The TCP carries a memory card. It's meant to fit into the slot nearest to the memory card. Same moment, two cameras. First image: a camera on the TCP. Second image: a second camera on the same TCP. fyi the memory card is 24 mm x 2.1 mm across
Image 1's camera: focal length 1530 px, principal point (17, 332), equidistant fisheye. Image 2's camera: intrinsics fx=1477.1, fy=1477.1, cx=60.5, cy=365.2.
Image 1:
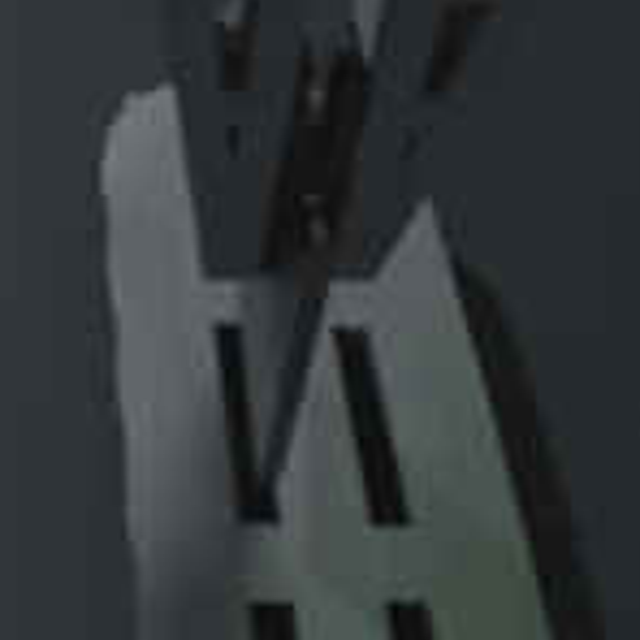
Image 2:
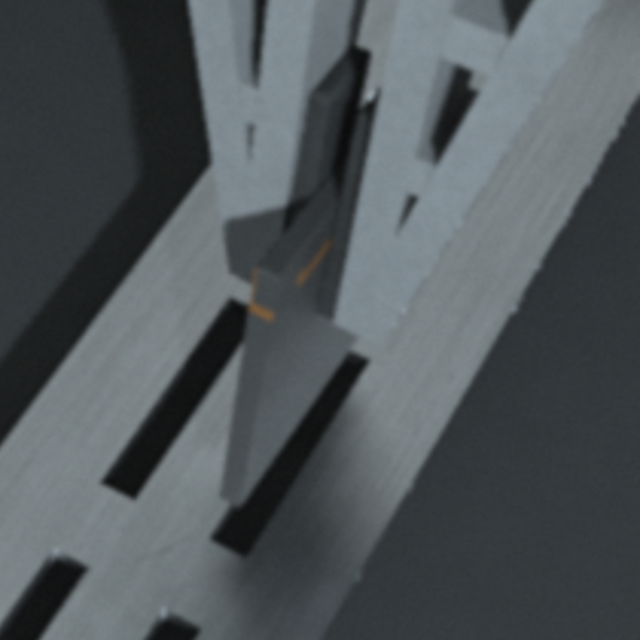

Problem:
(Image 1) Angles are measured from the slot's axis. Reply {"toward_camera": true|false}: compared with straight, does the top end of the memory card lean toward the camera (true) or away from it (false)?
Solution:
{"toward_camera": true}

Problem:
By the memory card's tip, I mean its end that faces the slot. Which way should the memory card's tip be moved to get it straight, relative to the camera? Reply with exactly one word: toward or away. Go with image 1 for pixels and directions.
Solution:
toward
